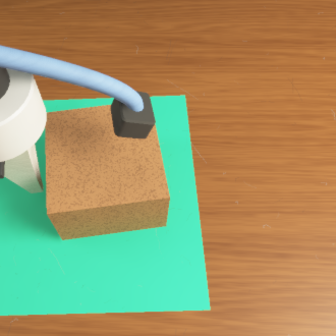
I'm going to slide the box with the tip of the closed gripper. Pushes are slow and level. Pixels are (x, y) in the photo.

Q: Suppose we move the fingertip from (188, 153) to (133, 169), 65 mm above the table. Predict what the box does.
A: It slides, and turns clockwise by about 10° (seen from above).
